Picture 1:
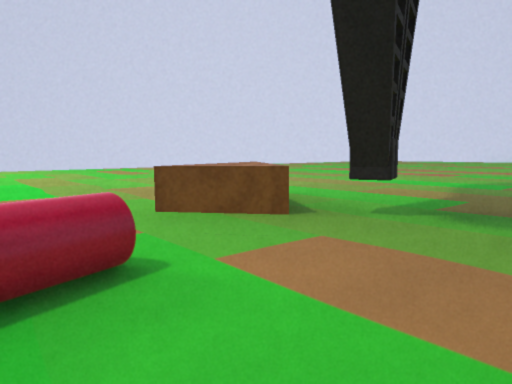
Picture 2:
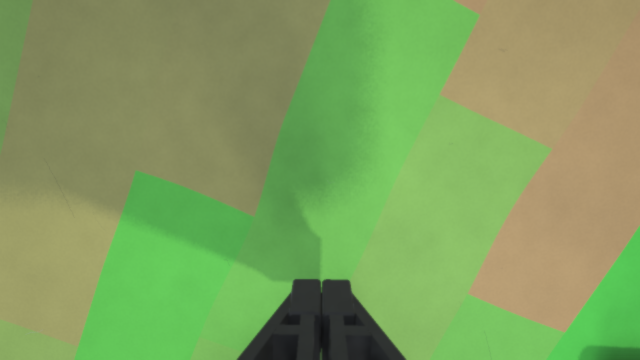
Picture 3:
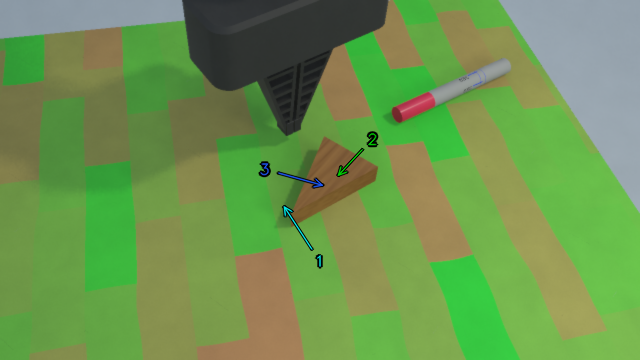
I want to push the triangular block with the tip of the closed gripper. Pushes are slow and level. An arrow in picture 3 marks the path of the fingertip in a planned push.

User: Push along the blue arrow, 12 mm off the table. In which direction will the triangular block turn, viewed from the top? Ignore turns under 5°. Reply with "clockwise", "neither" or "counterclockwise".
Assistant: counterclockwise

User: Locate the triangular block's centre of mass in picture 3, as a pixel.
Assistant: (331, 178)
